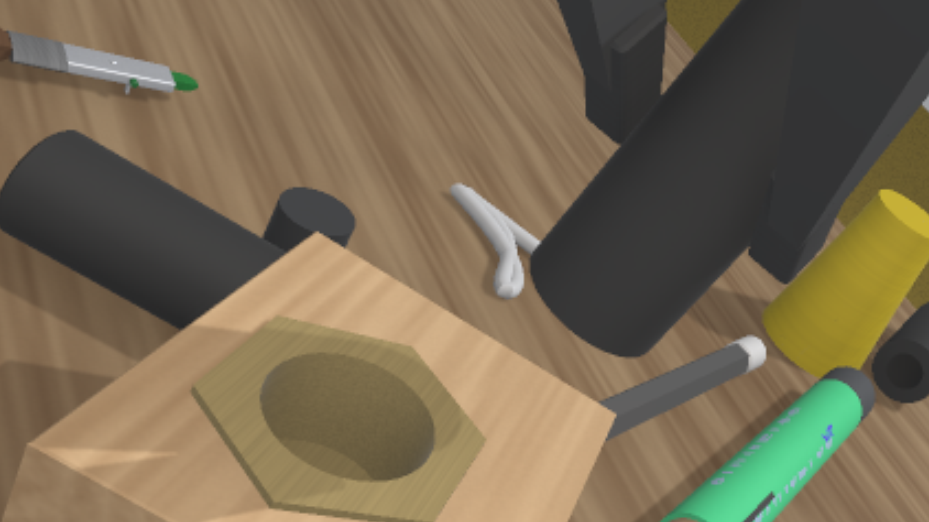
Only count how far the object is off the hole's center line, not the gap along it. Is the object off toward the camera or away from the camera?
away from the camera

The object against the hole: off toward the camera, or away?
away

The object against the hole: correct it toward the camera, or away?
toward the camera

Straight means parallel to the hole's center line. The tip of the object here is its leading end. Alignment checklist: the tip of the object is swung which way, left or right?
left

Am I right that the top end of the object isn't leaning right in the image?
No

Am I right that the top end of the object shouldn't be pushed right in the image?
Yes

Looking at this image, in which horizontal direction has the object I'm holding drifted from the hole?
To the right.
